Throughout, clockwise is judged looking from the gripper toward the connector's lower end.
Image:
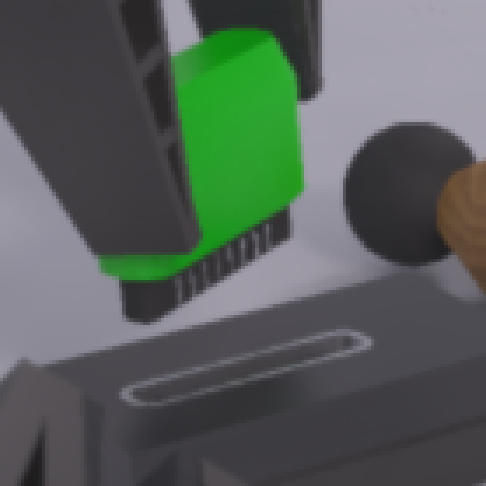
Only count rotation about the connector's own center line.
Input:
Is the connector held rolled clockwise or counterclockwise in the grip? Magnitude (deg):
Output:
Clockwise, 12°
